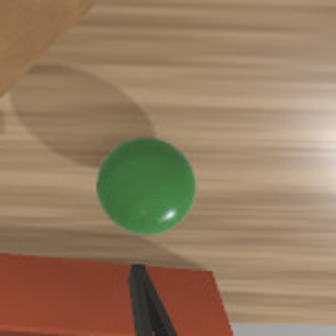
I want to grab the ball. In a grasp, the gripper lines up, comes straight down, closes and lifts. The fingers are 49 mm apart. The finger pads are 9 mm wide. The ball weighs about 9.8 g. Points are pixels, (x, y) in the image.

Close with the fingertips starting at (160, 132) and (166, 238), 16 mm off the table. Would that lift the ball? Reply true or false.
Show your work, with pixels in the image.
Way in: clear.
The fingers overlap it by 16 mm from their tips.
Width at the pads: 31 mm
Once gripped, the pads press on it about 10° from head-on.
Weight: about 9.8 g
Center of mass: (144, 186), 6 mm horizontally from the middle of where it's gripped
The pads can hold that.
Answer: true
